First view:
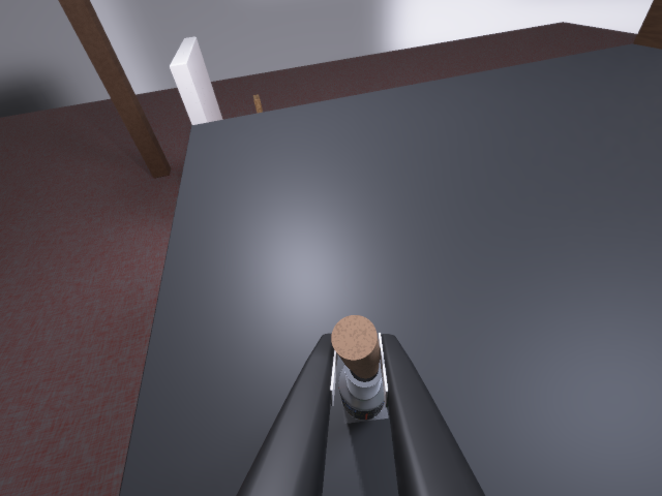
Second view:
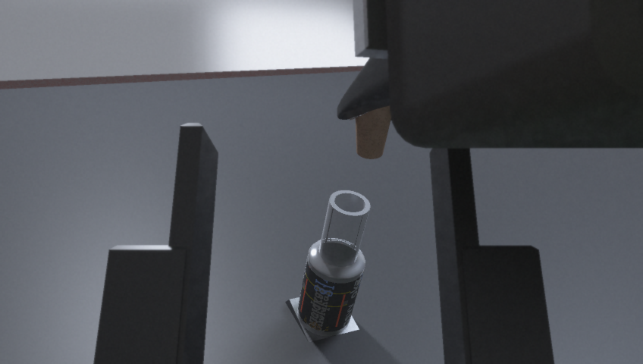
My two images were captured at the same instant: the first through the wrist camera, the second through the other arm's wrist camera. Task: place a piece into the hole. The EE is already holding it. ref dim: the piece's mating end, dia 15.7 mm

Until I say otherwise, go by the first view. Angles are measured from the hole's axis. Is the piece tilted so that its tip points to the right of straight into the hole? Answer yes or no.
yes
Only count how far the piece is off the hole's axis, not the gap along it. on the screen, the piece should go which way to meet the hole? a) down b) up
b
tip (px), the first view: (365, 364)
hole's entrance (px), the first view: (364, 366)
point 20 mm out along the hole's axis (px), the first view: (364, 355)
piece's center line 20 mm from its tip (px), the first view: (359, 349)
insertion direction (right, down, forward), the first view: [0.07, 0.57, 0.82]
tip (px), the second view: (369, 151)
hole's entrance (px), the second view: (349, 202)
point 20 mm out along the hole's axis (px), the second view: (357, 170)
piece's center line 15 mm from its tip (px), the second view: (372, 123)
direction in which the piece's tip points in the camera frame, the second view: [-0.03, 0.82, 0.57]
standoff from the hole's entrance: 36.0 mm
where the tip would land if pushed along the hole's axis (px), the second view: (354, 212)
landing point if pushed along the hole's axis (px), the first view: (364, 382)
